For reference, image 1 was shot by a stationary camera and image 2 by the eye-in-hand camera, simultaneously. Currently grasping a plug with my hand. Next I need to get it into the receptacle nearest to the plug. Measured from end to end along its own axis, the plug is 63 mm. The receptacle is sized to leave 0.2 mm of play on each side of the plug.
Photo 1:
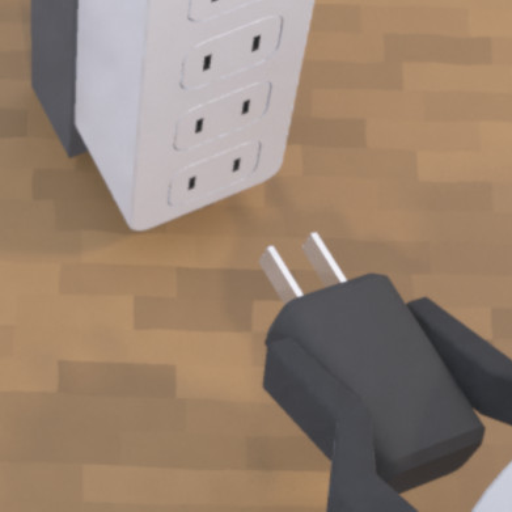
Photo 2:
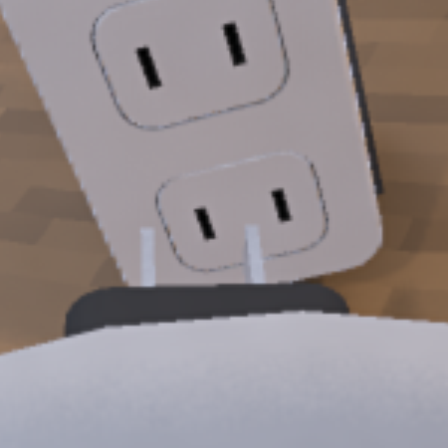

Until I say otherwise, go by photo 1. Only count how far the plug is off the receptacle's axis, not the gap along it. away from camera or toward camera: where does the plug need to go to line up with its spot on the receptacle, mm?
toward camera, 4 mm
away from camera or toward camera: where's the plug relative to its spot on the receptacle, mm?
away from camera, 4 mm
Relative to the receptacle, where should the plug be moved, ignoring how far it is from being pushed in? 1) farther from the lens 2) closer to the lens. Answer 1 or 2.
2
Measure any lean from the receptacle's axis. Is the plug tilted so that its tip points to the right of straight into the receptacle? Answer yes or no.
no
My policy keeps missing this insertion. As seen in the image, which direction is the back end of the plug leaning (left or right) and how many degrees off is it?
Right, 2 degrees
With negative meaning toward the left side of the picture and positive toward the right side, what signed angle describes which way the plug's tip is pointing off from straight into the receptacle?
-2°
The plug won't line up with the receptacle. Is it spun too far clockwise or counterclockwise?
It's spun 17° too far clockwise.
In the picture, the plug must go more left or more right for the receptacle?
More right
